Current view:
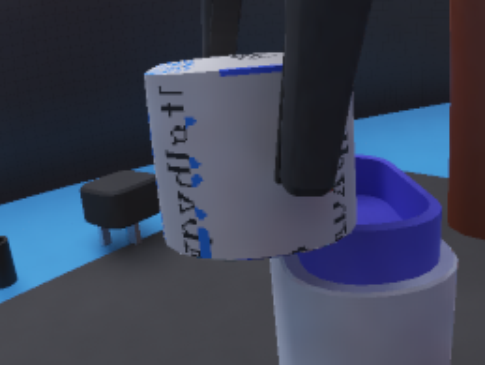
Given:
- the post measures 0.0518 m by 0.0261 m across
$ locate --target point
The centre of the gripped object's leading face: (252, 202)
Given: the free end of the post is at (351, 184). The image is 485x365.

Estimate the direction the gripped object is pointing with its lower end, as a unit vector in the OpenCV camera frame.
[0.05, 0.93, 0.37]
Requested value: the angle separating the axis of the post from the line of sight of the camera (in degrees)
73 degrees
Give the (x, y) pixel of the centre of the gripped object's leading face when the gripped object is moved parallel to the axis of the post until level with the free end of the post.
(252, 208)
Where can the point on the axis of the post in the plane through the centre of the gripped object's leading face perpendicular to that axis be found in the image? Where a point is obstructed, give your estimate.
(350, 179)
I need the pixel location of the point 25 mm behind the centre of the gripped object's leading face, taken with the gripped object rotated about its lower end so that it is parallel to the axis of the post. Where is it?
(241, 65)
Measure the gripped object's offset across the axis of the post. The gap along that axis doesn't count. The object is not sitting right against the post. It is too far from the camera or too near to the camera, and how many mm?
Too near to the camera, by 11.3 mm.
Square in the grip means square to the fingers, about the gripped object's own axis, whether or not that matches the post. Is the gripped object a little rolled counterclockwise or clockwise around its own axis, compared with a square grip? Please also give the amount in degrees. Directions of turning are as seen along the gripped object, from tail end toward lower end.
clockwise, 8 degrees
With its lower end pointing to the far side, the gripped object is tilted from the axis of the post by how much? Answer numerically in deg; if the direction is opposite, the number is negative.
-2
